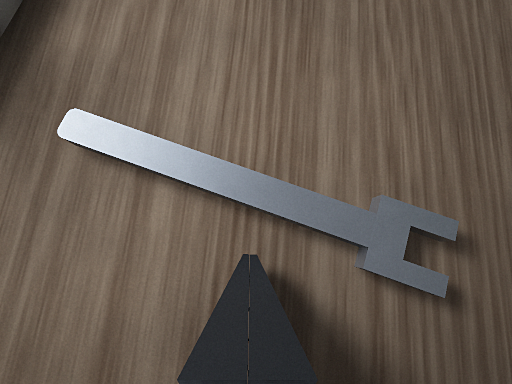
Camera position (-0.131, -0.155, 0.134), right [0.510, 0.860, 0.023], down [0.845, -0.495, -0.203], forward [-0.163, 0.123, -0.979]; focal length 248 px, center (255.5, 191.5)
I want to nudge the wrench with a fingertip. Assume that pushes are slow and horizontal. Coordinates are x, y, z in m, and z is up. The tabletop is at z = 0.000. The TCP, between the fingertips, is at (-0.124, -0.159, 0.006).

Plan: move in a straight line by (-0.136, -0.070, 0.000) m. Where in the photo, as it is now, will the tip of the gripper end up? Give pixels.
(15, 109)

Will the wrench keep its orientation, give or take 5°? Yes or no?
Yes

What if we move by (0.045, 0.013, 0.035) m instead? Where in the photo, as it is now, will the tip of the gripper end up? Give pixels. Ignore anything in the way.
(352, 367)

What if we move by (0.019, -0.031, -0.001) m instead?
(213, 330)

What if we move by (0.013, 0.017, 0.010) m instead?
(296, 267)

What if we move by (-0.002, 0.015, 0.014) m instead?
(277, 242)
